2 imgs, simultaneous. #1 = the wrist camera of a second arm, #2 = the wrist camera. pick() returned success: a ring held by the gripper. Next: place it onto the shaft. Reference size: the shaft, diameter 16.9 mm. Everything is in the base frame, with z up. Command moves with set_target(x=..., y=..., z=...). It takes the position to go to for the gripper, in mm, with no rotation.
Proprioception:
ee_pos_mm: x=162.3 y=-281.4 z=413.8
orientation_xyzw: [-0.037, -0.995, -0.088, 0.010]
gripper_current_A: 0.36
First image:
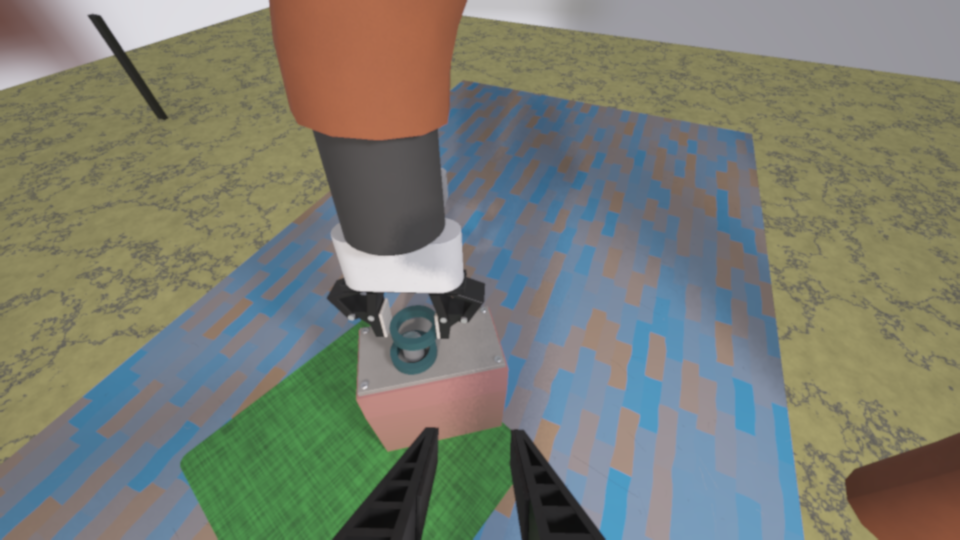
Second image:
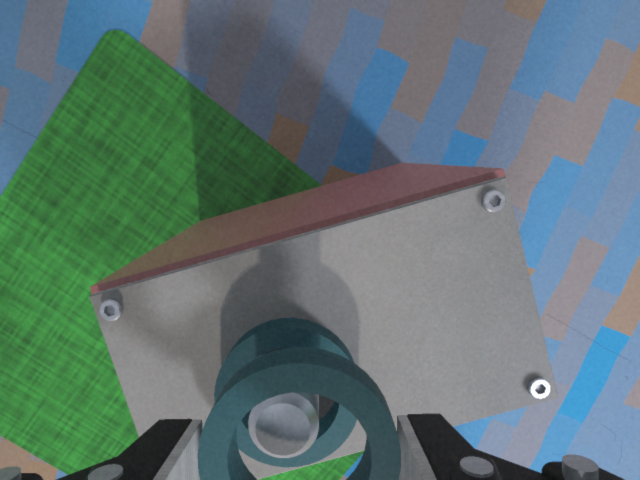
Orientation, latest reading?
[-0.037, -0.995, -0.088, 0.010]
